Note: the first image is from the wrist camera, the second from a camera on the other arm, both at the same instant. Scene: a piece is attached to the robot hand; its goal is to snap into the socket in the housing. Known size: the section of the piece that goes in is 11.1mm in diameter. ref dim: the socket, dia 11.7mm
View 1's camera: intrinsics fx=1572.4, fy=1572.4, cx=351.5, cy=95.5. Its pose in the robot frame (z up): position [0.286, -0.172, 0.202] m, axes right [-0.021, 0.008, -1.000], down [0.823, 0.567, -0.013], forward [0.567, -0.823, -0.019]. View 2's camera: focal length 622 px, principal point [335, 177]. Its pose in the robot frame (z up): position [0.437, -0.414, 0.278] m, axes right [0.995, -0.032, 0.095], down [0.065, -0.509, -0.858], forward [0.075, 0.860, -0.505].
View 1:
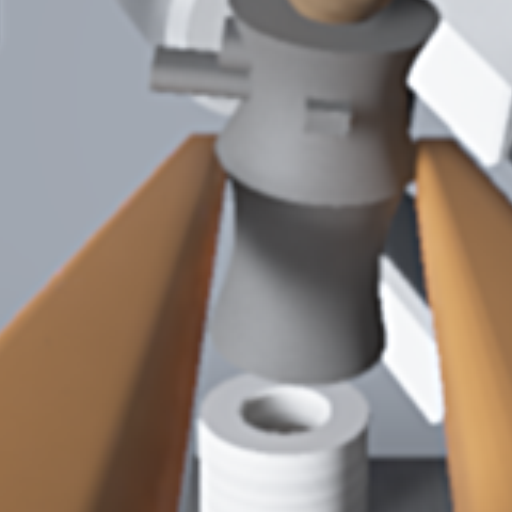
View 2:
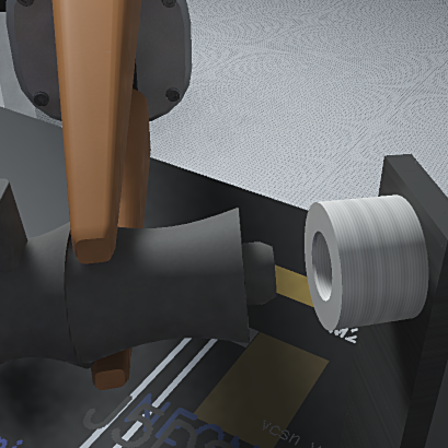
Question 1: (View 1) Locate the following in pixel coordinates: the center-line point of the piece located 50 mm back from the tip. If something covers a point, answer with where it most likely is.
[333, 25]
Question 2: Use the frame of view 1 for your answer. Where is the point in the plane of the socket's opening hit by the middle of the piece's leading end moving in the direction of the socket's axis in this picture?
[295, 417]
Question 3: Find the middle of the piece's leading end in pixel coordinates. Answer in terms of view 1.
[295, 363]
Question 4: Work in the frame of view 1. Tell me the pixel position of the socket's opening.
[284, 410]
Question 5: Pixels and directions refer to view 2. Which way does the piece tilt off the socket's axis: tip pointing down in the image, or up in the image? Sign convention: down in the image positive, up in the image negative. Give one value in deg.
1
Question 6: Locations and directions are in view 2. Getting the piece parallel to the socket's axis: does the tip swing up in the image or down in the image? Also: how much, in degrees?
up, 1 degree
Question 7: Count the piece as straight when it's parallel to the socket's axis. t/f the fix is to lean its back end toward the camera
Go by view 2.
true
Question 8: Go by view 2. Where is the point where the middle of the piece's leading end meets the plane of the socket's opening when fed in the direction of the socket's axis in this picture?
[318, 265]
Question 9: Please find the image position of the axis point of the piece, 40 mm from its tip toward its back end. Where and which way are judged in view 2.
[39, 296]
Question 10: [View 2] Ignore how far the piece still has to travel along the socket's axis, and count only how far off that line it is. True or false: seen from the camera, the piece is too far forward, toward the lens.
False
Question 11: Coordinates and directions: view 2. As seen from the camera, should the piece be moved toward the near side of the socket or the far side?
near
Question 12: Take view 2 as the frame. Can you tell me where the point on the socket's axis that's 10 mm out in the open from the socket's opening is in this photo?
[267, 272]
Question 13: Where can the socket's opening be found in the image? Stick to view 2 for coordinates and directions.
[321, 265]
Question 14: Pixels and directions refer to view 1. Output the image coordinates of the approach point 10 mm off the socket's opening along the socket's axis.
[284, 345]
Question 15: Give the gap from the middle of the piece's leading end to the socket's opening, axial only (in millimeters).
8.3 mm
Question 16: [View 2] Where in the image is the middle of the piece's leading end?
[274, 271]
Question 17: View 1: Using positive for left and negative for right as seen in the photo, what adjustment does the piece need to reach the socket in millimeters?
+1.4 mm
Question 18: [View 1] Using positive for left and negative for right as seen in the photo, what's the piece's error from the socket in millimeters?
-1.4 mm
